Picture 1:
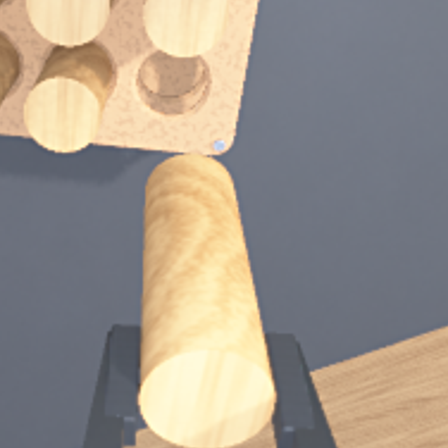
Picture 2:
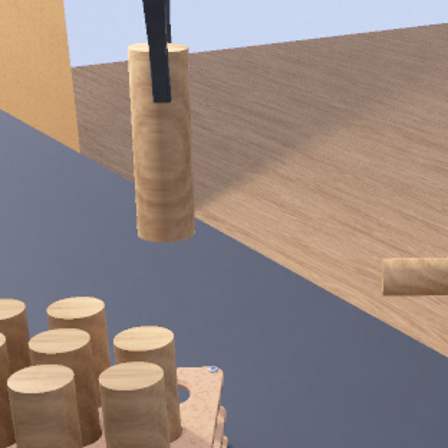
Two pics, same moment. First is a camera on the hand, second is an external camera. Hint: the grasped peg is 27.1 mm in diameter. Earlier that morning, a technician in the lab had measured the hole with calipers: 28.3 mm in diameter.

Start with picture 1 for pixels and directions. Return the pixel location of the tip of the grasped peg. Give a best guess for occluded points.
(189, 193)
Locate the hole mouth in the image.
(171, 83)
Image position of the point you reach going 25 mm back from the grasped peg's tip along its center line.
(192, 236)
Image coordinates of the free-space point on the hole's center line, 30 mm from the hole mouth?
(171, 109)
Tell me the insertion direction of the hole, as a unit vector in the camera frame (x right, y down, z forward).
[0.08, -0.49, 0.87]
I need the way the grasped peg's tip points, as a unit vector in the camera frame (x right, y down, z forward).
[0.06, -0.52, 0.85]
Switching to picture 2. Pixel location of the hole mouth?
(162, 392)
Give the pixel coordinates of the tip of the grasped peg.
(166, 233)
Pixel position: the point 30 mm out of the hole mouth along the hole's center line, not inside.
(157, 339)
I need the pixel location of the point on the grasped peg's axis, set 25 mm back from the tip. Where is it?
(164, 183)
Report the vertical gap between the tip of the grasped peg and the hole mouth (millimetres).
83.0
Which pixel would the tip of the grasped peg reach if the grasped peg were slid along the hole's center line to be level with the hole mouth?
(179, 386)
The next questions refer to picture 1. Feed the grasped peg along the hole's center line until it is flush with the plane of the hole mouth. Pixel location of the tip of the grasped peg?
(184, 103)
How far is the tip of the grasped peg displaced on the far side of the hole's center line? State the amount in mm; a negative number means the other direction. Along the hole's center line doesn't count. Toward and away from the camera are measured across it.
+8.7
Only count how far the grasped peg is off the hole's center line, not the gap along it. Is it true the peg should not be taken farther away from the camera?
Yes
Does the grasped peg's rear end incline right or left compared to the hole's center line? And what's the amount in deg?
0.8° right
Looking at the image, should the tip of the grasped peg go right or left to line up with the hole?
Left
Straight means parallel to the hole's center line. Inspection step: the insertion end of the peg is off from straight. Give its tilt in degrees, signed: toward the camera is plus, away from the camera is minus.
2.0°
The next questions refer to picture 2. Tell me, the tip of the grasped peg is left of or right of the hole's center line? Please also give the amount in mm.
8.7 mm right
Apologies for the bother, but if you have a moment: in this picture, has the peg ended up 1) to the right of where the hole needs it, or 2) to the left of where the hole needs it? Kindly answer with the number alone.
1
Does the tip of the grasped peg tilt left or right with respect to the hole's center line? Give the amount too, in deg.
2.0° left
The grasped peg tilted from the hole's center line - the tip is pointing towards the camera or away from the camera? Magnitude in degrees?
0.9° towards
